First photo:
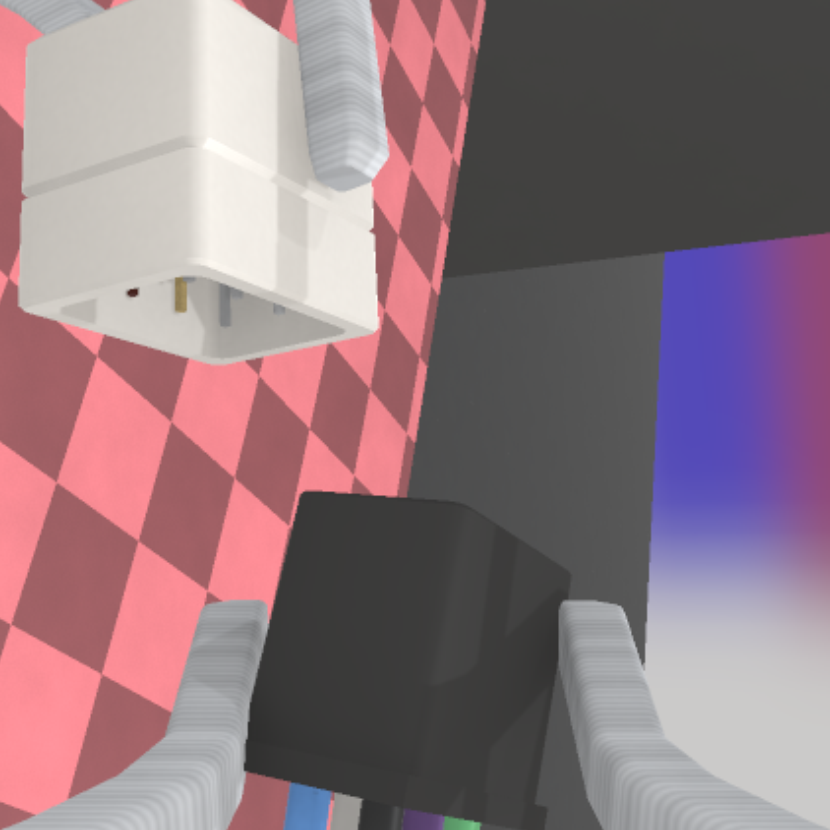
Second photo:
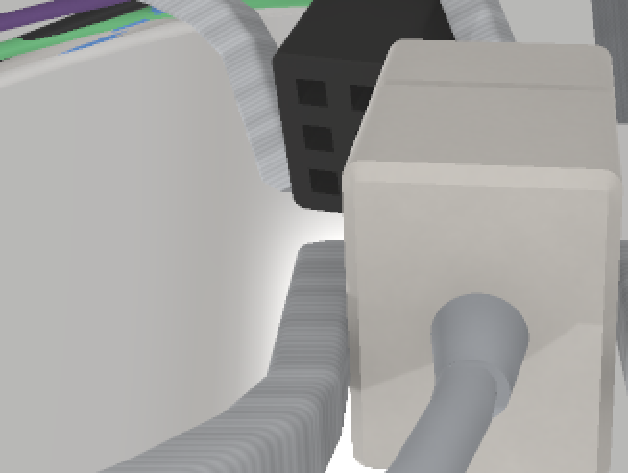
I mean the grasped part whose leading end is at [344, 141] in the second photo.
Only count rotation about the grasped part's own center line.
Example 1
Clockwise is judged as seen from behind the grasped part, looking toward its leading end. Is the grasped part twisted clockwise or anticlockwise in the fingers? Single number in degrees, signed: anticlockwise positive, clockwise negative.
30
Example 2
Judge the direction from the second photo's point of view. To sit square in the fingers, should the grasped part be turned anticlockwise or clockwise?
Anticlockwise
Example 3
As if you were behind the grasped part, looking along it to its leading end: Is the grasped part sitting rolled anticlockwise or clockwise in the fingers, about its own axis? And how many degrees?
30° anticlockwise
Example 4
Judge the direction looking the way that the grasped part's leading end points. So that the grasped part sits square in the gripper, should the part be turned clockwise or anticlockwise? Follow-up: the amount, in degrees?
30° clockwise
